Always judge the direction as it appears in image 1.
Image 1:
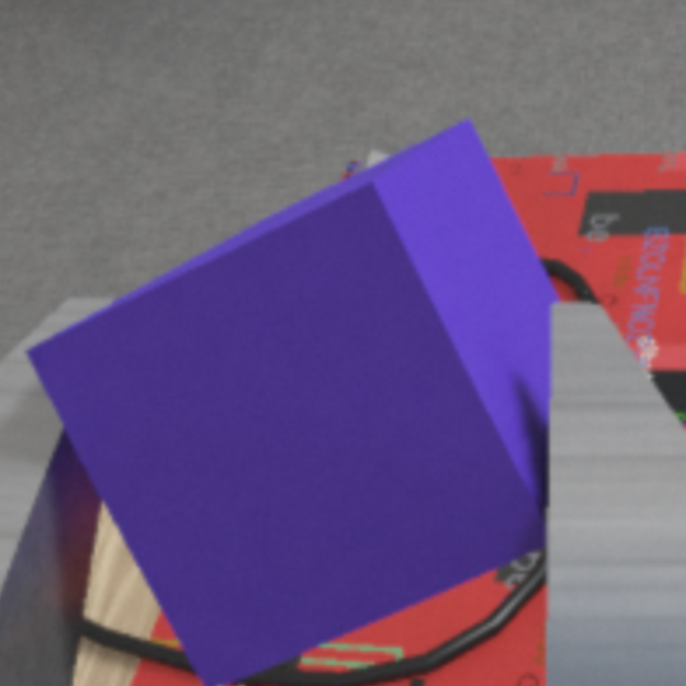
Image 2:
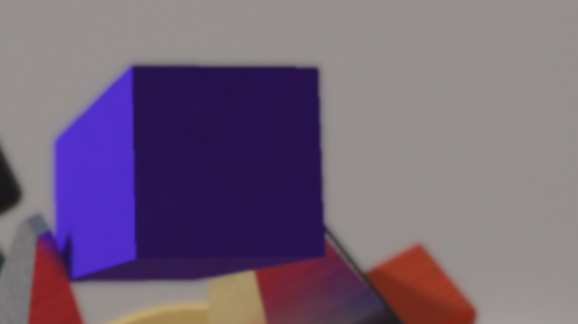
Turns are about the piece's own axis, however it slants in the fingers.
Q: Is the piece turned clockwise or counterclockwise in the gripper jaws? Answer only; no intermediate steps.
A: Counterclockwise
